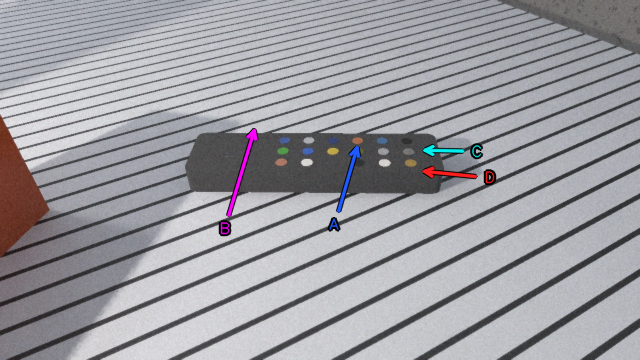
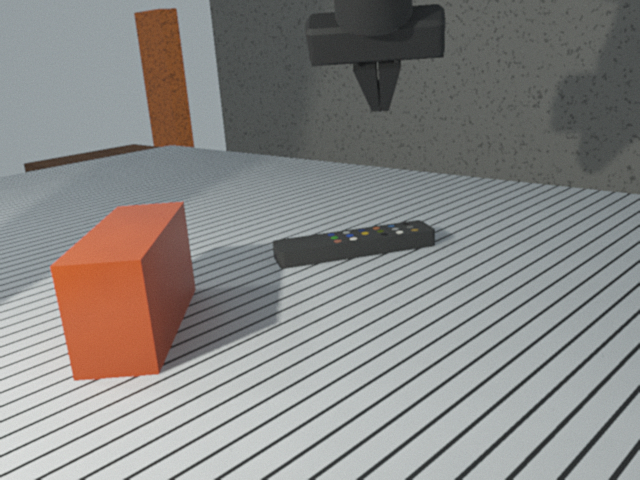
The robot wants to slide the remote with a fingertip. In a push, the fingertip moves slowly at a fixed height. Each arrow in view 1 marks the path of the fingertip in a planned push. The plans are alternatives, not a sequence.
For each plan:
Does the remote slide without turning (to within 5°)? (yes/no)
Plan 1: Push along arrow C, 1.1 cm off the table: yes
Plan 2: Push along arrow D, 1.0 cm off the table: yes
